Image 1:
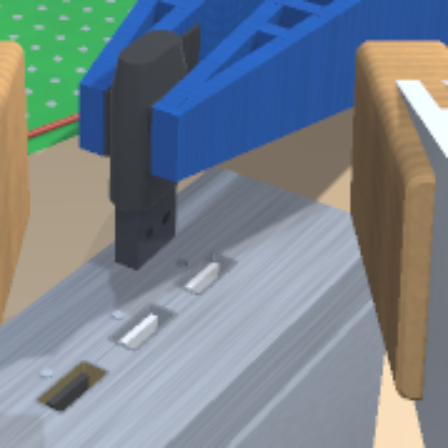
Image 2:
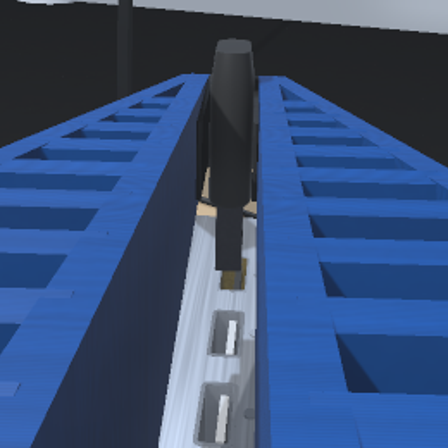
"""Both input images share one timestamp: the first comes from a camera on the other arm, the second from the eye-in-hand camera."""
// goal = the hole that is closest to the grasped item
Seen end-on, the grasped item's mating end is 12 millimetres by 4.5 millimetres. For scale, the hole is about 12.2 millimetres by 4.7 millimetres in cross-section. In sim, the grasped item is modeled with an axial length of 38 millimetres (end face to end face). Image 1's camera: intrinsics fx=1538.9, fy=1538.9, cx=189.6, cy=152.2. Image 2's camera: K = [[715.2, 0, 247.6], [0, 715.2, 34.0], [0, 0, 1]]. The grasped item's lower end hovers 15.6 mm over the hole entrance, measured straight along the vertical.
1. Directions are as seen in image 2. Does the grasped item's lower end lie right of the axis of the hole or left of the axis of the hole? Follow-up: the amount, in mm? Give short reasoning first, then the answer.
Leading end at (229, 254), hole at (226, 332)
Gap along the axis ≈ 15.6 mm
Pushed straight in, it lands at (226, 332)
Its miss has a component of 0.2 px left
Scale that way ≈ 5.48 px/mm
Offset = 0.2 / 5.48 = 0.0 mm
Final answer: 0.0 mm
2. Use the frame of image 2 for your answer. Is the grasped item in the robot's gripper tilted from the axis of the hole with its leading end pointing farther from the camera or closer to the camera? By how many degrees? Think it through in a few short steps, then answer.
If it were straight, the grasped item would be seen about 60° from end-on
It's seen about 62° from end-on
Its top leans 62 - 60 = 2° farther from the camera, so its leading end points closer to the camera
Final answer: 2° closer
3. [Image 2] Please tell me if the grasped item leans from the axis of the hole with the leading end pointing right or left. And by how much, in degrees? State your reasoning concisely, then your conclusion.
Leading end at (229, 254)
30 mm back along its center line: (232, 91)
If it were straight, that would be at (235, 93)
The difference has a component of 2.8 px left
At about 5.91 px/mm, that's 2.8 / 5.91 = 0.5 mm
Its top leans asin(0.5 / 30) = 1° that way, so its leading end points right
Final answer: 1° right
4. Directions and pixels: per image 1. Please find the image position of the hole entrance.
(143, 326)
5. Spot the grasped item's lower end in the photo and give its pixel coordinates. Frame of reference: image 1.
(145, 249)
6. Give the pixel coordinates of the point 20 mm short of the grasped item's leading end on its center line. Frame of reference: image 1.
(147, 146)
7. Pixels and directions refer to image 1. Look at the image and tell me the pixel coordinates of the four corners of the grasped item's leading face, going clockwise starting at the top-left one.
(114, 262), (153, 228), (176, 236), (137, 272)
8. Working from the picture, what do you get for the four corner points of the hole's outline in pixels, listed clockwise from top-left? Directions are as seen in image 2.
(216, 311), (241, 313), (237, 355), (210, 353)
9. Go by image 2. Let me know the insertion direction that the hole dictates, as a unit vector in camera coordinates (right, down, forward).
[-0.04, 0.98, 0.22]
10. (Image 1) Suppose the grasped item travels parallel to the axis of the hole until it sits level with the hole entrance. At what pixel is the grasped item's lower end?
(143, 326)
